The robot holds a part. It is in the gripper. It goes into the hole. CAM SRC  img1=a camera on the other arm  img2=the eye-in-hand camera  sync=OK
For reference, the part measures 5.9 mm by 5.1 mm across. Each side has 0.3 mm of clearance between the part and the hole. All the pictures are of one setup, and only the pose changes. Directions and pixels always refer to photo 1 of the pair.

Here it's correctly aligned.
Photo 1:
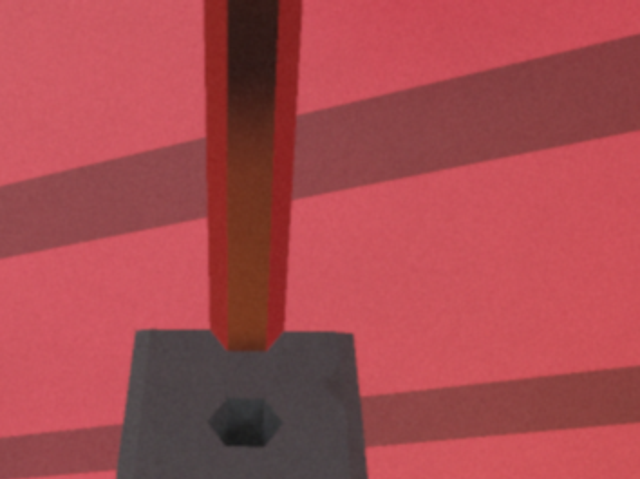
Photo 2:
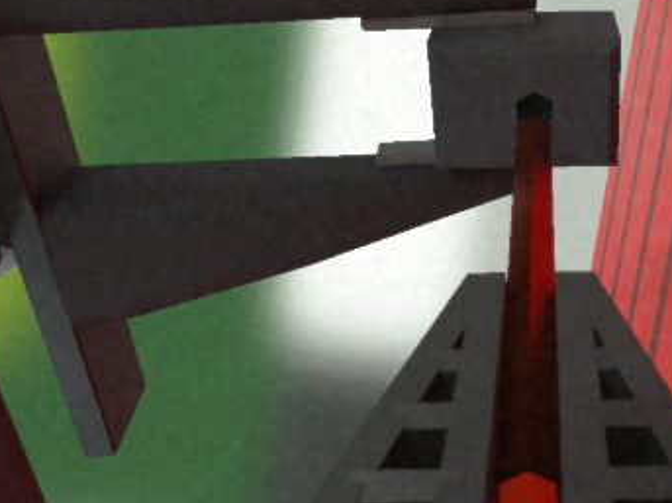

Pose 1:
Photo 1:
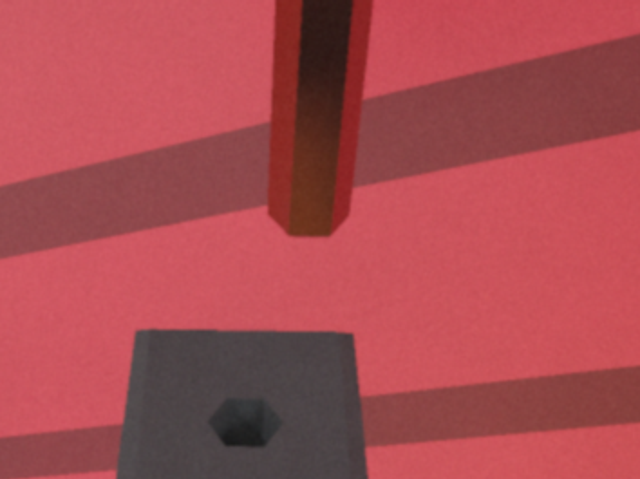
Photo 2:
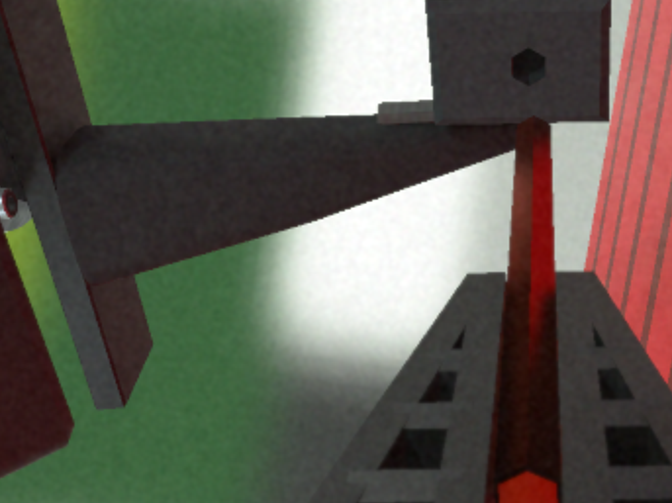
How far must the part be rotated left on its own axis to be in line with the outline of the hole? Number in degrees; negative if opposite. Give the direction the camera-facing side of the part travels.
0
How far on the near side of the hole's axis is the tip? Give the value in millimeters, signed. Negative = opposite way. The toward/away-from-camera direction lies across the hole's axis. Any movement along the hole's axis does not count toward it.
-1.1
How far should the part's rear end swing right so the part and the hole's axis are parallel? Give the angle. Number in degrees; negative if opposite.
0
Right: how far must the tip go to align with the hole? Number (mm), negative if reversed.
-4.2
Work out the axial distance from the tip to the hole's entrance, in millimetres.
20.2 mm

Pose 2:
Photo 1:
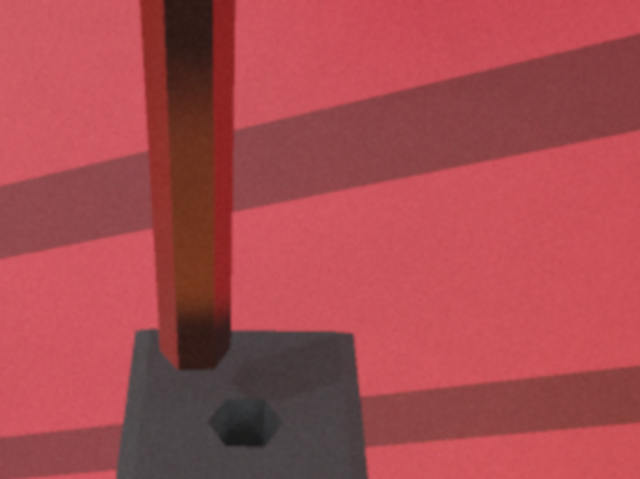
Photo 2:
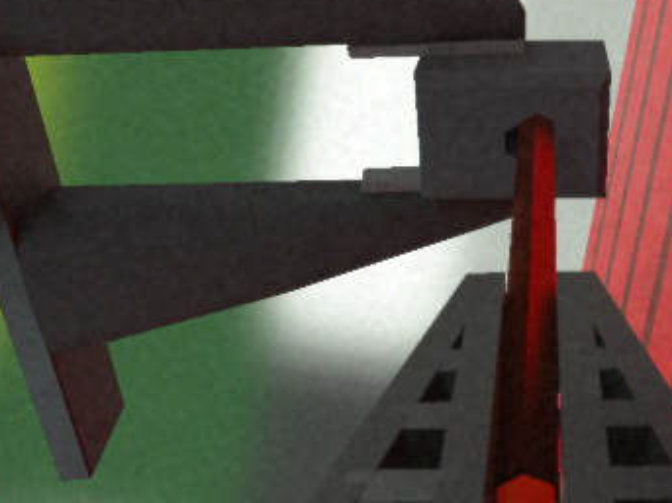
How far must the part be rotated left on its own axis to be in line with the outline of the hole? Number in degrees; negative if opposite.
4
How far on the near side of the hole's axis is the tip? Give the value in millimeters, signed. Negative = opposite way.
-2.5
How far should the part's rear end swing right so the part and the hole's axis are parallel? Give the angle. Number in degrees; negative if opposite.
-1
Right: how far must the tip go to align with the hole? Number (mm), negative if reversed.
4.2
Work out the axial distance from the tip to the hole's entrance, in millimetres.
5.9 mm

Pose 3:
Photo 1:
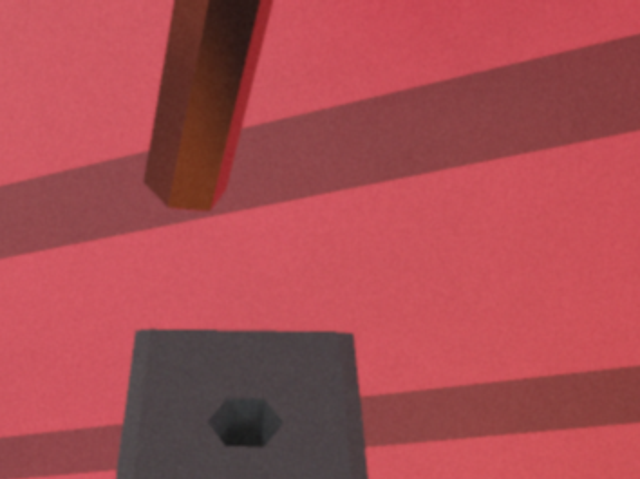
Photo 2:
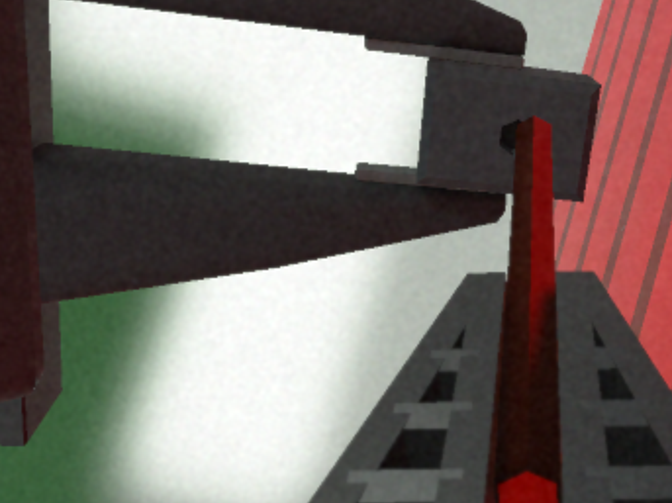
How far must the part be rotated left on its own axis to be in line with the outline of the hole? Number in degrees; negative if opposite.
9
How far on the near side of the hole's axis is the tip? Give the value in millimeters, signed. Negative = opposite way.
-1.0
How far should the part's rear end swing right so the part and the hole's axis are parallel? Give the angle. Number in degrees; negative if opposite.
-12
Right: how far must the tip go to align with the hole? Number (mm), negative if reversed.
4.5
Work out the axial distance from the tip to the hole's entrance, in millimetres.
22.5 mm
